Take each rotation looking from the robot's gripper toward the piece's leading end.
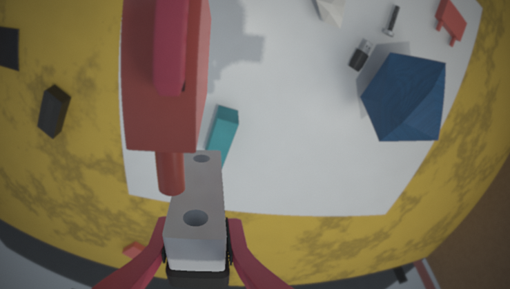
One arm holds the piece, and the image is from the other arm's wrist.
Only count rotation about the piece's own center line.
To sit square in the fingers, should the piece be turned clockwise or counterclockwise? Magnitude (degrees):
counterclockwise, 5°
